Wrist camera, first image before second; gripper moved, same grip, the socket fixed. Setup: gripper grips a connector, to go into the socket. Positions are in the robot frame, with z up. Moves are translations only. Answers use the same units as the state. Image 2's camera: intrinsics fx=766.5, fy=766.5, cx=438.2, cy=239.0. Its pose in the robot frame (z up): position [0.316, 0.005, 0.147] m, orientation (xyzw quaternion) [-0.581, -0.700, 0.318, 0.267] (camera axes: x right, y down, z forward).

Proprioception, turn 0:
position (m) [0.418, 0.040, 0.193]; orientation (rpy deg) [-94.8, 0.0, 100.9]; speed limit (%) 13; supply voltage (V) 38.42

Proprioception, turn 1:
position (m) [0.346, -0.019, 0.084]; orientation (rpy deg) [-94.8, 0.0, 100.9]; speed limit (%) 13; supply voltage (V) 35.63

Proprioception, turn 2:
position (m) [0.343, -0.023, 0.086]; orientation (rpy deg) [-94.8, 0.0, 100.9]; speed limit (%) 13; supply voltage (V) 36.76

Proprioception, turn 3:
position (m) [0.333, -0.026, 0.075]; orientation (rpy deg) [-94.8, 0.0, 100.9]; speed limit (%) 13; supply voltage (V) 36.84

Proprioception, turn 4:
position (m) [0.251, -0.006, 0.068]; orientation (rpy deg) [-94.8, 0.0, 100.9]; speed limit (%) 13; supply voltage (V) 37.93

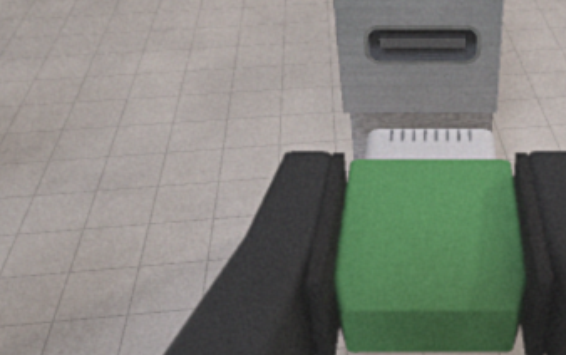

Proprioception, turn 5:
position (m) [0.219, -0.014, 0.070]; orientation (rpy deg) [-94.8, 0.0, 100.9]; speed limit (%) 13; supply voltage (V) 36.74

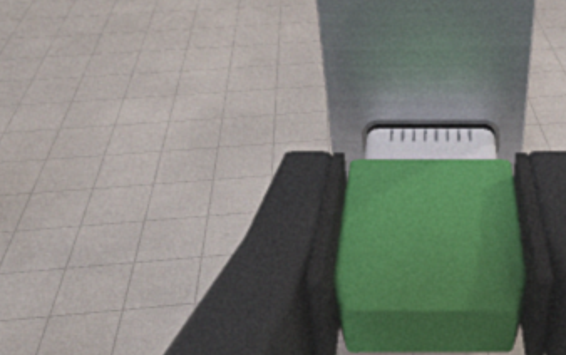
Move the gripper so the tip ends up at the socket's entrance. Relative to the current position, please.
[-0.001, 0.000, 0.000]
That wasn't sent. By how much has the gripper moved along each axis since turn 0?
[-0.199, -0.054, -0.123]
